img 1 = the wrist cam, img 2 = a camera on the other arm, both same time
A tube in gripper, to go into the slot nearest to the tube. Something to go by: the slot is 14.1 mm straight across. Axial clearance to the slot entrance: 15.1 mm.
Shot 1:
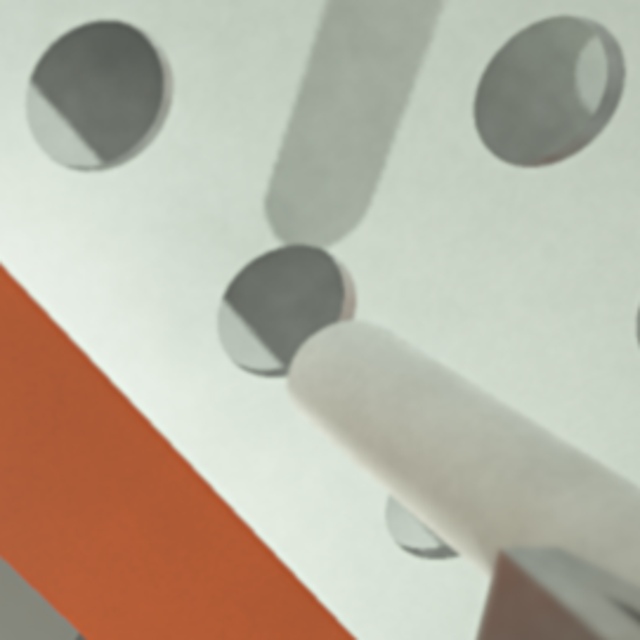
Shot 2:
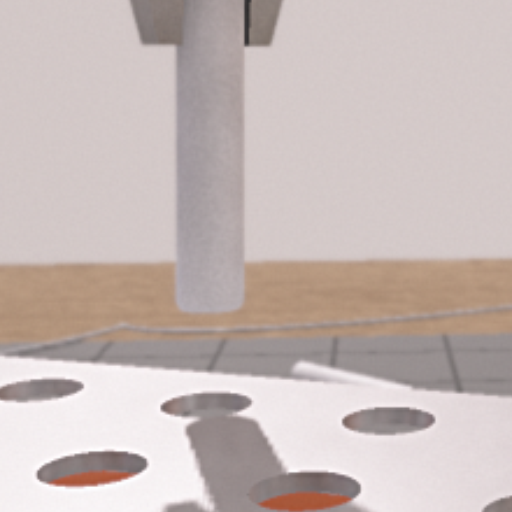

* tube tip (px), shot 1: [340, 371]
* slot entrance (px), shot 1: [286, 312]
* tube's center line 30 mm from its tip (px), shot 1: [528, 510]
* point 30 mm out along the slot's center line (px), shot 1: [437, 418]
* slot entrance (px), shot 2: [206, 404]
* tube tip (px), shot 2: [210, 307]
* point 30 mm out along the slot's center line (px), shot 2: [206, 214]
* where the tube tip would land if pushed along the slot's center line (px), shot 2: [210, 401]
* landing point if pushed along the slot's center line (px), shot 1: [275, 323]
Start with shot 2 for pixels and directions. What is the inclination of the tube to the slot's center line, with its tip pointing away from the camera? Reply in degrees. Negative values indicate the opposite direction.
0
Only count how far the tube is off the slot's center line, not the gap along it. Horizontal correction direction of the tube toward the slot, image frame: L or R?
L
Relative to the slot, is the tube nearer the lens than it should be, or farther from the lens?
Farther
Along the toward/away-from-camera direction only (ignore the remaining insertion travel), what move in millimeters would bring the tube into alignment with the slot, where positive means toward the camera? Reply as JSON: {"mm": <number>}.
{"mm": 1}
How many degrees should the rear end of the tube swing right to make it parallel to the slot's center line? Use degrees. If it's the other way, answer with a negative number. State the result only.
0
